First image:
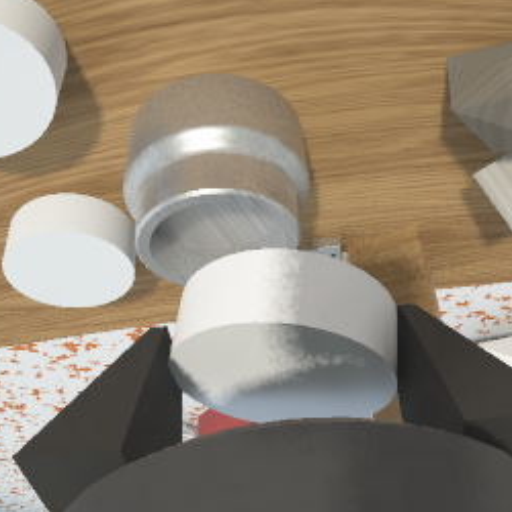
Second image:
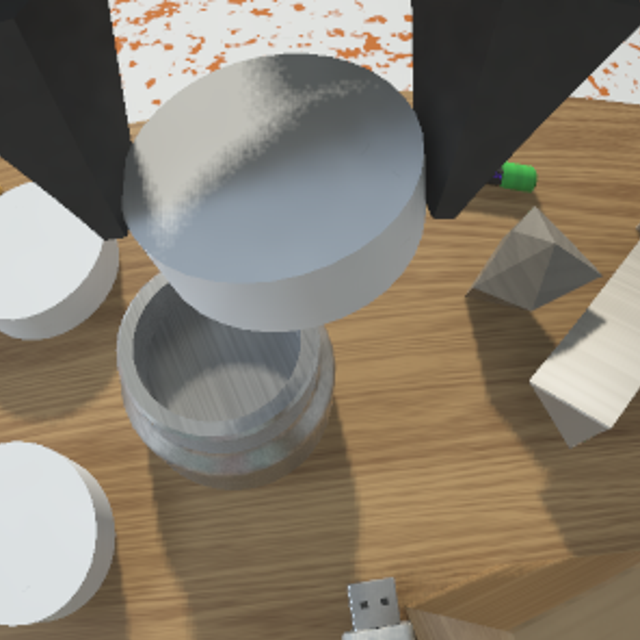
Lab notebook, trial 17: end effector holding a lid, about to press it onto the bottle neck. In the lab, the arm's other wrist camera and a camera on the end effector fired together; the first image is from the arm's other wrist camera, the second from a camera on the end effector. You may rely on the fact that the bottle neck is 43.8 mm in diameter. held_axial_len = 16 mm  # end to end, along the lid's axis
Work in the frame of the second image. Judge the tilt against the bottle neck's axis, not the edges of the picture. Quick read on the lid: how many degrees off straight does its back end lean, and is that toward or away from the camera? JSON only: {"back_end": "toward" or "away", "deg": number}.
{"back_end": "away", "deg": 4}
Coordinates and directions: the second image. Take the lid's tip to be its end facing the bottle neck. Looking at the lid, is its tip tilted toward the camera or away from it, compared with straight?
toward
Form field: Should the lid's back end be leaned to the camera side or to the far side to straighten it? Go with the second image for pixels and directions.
The back end should be leaned 4° to the camera side.
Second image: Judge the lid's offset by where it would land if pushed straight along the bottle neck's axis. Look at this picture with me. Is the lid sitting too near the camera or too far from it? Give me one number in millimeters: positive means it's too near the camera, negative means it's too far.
-9.4 mm
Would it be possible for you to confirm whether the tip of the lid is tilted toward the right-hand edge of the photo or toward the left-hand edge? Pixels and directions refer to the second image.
It is tilted toward the right-hand edge.
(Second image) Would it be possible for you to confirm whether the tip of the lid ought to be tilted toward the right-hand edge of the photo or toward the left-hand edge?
It ought to be tilted toward the left-hand edge.
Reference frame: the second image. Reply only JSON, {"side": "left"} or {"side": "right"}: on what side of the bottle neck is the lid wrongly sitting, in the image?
{"side": "right"}
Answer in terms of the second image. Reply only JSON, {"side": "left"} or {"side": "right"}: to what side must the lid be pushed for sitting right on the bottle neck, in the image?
{"side": "left"}
